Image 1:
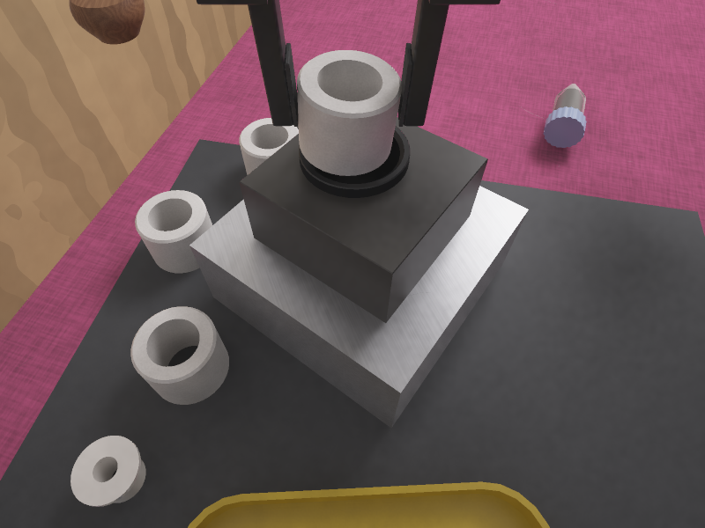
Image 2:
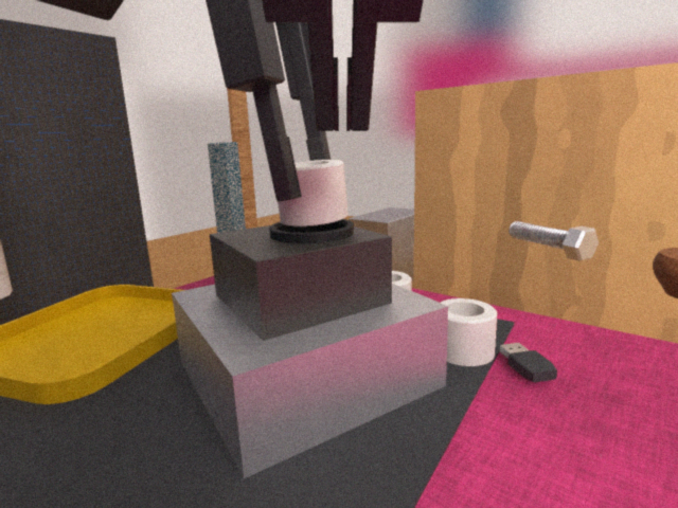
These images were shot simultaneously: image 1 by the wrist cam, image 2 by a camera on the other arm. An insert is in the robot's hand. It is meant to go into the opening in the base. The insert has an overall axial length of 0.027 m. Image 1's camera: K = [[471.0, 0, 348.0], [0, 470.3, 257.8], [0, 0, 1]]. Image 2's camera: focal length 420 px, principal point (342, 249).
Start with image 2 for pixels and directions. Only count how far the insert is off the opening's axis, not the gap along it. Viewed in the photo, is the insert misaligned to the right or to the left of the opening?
Right

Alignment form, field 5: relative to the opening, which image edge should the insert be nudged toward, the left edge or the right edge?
Left edge

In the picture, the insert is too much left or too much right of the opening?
Too much right

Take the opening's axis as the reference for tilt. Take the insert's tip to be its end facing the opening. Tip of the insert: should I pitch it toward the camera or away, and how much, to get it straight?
Toward, 2°

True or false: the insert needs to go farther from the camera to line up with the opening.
False

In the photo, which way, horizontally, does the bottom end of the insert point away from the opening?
Right

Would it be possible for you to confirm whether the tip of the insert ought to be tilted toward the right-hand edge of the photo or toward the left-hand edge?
It ought to be tilted toward the left-hand edge.

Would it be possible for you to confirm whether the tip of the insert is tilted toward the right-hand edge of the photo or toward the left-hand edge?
It is tilted toward the right-hand edge.
